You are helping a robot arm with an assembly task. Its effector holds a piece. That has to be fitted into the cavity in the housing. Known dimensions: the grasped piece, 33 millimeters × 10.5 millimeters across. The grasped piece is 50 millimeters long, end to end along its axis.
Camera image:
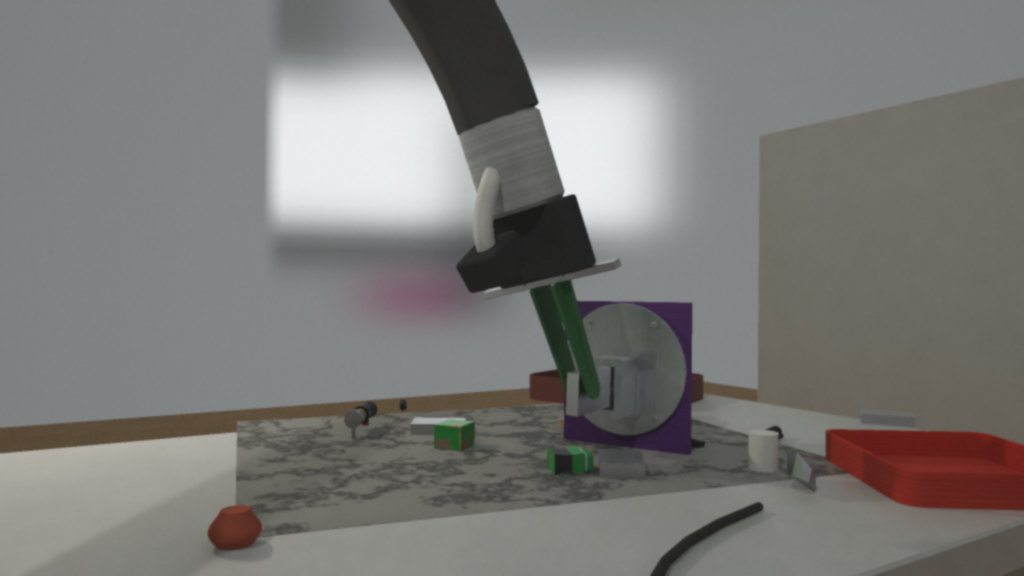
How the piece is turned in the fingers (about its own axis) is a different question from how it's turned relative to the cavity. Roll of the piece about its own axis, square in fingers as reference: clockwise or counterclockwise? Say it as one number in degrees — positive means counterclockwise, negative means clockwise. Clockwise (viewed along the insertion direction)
-14
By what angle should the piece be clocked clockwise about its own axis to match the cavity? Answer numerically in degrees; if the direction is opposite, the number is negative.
-3
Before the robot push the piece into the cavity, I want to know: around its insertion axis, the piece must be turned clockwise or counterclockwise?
Counterclockwise
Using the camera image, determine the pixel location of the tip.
[604, 386]
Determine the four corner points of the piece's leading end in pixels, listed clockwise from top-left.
[599, 365], [610, 367], [609, 406], [598, 404]
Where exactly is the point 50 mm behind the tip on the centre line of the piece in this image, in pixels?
[572, 394]
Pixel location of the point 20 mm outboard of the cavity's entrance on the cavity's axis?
[596, 390]
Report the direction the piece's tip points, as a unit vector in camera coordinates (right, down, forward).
[0.60, -0.02, 0.80]
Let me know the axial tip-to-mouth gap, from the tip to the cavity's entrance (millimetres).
3.9 mm
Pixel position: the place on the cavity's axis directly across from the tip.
[604, 388]
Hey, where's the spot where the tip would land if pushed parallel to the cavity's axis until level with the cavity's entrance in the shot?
[606, 385]
